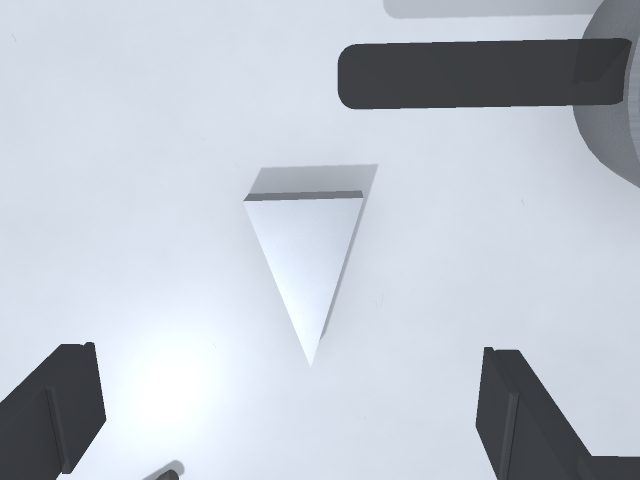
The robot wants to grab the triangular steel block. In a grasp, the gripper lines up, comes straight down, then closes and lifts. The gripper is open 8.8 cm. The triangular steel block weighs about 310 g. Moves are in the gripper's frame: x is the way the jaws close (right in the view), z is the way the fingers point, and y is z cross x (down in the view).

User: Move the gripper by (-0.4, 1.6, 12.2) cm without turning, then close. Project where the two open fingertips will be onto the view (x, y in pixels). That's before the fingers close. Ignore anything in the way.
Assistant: (211, 264) and (396, 265)

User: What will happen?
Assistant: The fingers miss it, and close on air.

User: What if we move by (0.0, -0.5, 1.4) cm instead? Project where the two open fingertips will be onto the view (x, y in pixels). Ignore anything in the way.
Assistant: (121, 333) and (464, 337)

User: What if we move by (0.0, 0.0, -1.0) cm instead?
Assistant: (81, 407) and (492, 414)

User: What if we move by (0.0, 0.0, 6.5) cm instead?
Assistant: (181, 277) and (428, 279)

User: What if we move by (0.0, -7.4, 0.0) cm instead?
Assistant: (48, 41) and (518, 39)

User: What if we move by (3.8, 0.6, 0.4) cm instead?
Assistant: (265, 395) and (630, 400)

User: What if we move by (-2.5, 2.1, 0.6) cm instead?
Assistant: (29, 437) and (368, 443)

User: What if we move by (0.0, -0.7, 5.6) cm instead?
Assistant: (172, 268) and (434, 270)
